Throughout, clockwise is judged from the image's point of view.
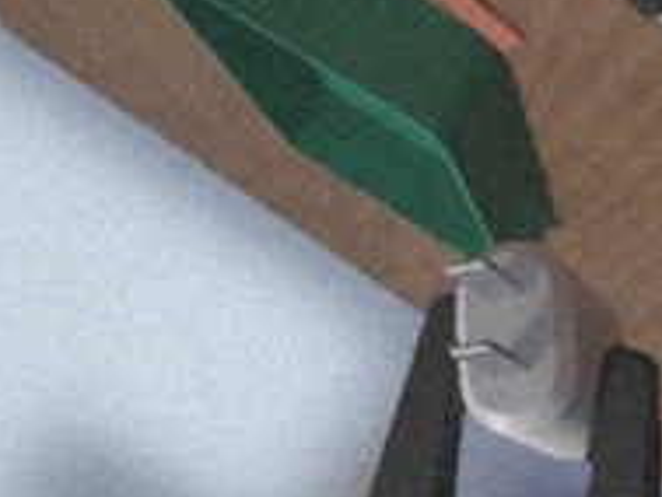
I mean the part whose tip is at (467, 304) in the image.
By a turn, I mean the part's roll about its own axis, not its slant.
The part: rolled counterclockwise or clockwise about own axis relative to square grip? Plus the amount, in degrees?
26° counterclockwise
